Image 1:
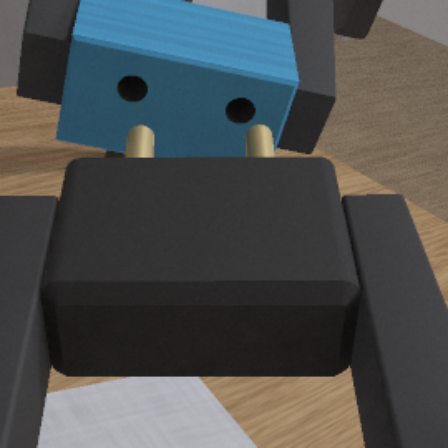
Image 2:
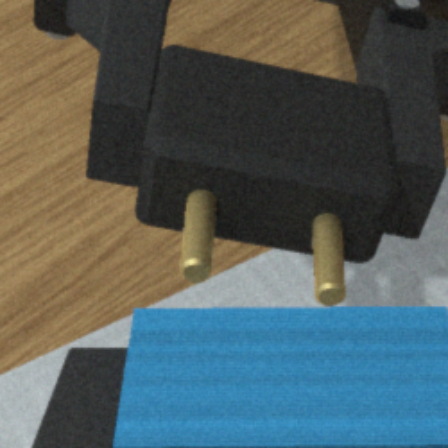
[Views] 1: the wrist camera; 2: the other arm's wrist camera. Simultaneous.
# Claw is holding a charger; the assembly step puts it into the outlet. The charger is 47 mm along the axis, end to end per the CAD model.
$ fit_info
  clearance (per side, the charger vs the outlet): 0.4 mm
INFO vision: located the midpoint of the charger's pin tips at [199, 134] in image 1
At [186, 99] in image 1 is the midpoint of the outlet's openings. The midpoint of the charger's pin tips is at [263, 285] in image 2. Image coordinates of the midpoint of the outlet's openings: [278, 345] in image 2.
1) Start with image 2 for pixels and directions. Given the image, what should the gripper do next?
Roll the charger 13 degrees clockwise, as seen from its tail end. Shift the charger 2 mm to the right. Then guide it straight in.
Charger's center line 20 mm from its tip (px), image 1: [199, 209]
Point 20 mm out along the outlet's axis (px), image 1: [185, 165]
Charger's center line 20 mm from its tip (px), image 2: [265, 198]
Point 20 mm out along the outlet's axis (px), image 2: [279, 247]
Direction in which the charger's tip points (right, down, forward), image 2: [0.00, 0.74, -0.67]
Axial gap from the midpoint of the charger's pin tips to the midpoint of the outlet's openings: 11 mm
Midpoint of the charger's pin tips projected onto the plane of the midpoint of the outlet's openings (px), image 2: [262, 342]
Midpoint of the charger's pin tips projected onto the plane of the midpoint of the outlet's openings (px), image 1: [199, 99]
